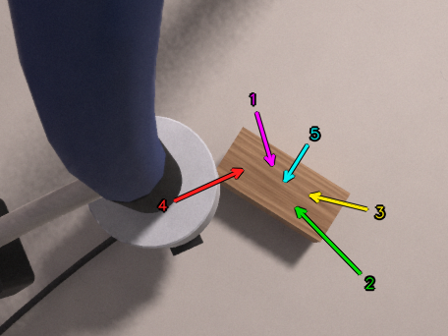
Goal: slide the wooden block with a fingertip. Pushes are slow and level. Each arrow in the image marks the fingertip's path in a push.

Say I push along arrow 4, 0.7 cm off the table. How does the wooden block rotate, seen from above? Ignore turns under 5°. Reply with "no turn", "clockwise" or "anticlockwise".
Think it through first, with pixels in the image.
The push goes from (175, 200) to (241, 170).
In the image, it goes mostly right.
The center of mass is at (279, 187).
The push's line passes above the center of mass.
Pushing right, above the center of mass, turns it clockwise.
Answer: clockwise
